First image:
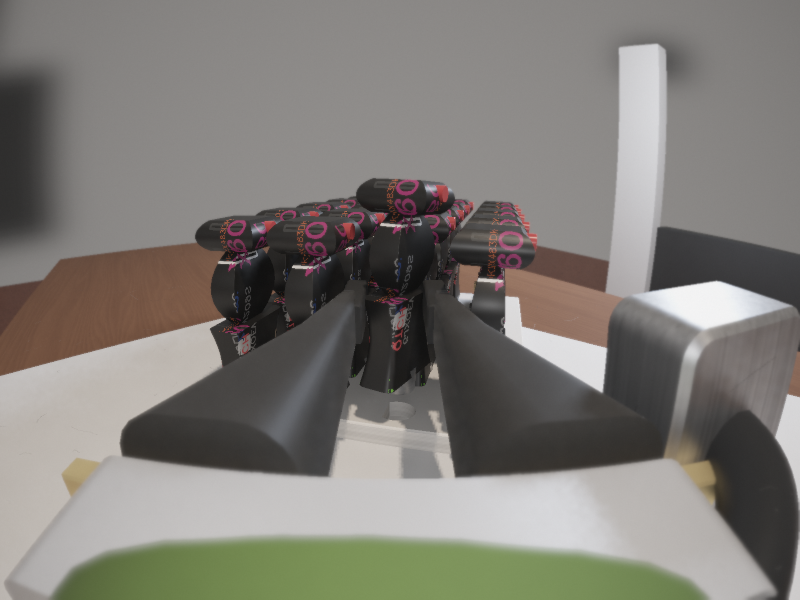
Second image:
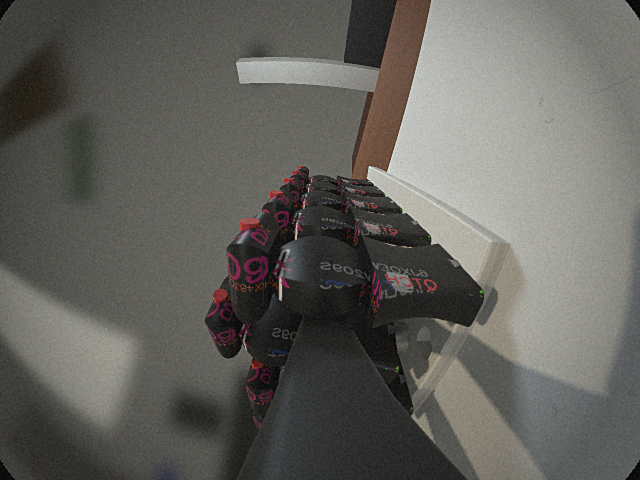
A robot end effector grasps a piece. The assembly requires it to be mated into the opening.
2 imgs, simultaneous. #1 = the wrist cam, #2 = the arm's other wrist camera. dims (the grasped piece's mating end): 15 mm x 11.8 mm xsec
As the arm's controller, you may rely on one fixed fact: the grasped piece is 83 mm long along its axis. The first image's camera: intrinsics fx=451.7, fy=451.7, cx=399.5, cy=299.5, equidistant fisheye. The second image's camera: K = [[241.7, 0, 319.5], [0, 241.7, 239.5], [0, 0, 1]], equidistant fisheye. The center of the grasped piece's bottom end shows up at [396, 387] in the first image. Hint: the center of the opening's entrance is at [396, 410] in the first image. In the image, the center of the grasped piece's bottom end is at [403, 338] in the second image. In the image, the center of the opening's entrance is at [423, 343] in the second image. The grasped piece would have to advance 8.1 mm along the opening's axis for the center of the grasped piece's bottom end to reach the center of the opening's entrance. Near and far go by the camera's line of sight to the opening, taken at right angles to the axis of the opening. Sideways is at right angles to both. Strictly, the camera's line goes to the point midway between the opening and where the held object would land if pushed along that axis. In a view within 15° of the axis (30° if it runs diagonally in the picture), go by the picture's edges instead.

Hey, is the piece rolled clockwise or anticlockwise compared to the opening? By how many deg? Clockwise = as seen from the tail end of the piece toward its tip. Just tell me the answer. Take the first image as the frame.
14 degrees clockwise
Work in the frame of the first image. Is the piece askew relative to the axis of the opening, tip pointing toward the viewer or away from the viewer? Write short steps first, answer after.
If it were straight, the piece would be seen about 63° from end-on
It's seen about 65° from end-on
Its tail end leans 65 - 63 = 2° away from the viewer, so its tip points toward the viewer
Answer: Toward
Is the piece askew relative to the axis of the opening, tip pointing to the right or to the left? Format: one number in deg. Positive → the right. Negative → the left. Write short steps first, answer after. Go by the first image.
Tip at [396, 387]
50 mm back along its center line: [403, 267]
If it were straight, that would be at [399, 267]
The difference has a component of 4.2 px to the right
At about 2.65 px/mm, that's 4.2 / 2.65 = 1.6 mm
Its tail end leans asin(1.6 / 50) = 2° that way, so its tip points to the left
Answer: -2
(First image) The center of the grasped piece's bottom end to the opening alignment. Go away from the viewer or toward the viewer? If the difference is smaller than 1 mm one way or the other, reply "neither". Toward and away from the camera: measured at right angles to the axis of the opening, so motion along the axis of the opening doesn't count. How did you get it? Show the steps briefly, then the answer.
The first image: tip at [396, 387], opening at [396, 410]
The second image: tip at [403, 338], opening at [423, 343]
Let g be the gap along the axis, d the offset away from the first image's camera, and s the offset to the right in the first image
s ≈ -0.3 mm
In the first image it looks 9.7 mm out along the axis: 0.87 g + 0.5 d = 9.7
In the second image it looks -2.7 mm across the axis (down is positive): -0.56 d - 0.83 s = -2.7
Solving: g = 8.1 mm, d = 5.3 mm
Answer: Toward
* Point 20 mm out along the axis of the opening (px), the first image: [397, 366]
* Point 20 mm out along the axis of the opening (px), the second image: [381, 344]
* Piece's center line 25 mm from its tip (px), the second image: [348, 335]
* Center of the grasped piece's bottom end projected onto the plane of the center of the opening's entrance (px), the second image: [419, 338]
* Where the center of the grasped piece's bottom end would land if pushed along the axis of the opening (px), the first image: [396, 404]
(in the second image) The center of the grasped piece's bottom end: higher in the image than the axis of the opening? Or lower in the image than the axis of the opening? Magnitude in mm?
2.7 mm higher
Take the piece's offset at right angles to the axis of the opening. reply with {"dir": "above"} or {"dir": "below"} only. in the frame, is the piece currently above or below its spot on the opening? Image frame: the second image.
{"dir": "above"}
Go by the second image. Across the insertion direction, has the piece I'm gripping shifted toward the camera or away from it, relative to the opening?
It has shifted away from the camera.
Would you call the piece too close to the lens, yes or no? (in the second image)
No
